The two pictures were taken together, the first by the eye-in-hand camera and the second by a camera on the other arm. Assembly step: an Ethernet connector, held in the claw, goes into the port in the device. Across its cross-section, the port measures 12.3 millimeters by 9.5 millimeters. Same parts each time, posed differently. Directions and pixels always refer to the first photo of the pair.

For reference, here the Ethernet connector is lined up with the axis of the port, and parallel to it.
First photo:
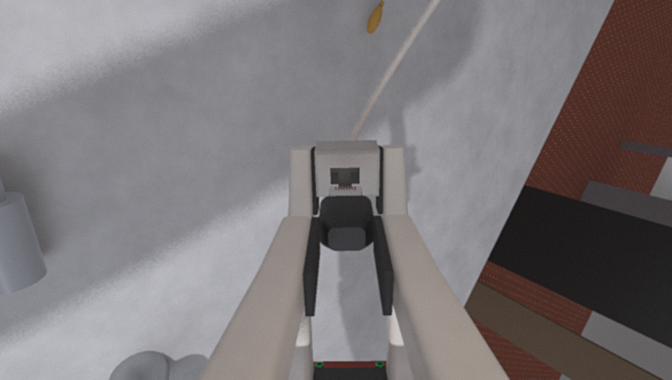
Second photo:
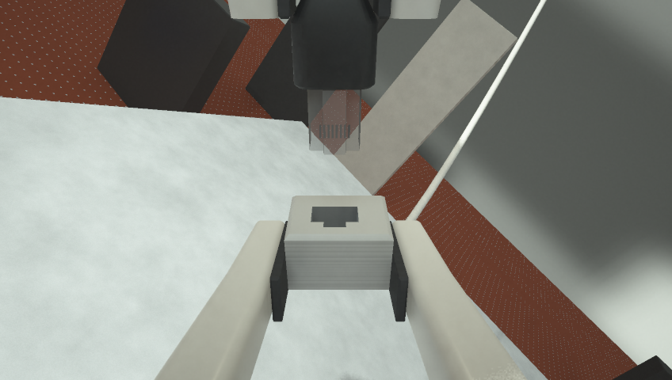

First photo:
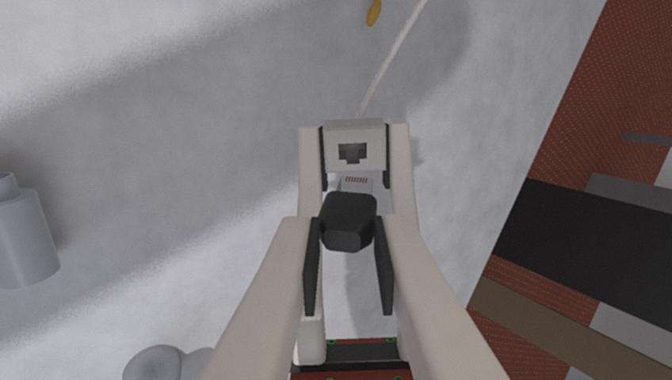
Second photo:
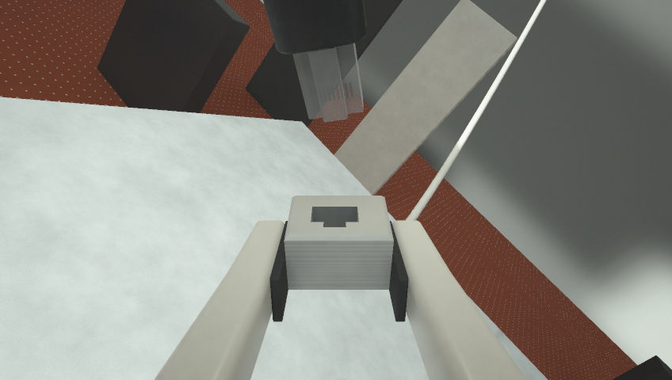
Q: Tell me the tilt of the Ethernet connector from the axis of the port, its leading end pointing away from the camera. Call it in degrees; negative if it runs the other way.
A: -7
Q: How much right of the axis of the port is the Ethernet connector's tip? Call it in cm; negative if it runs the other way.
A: 0.0
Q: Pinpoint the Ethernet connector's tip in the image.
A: (357, 184)
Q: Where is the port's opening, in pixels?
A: (352, 151)
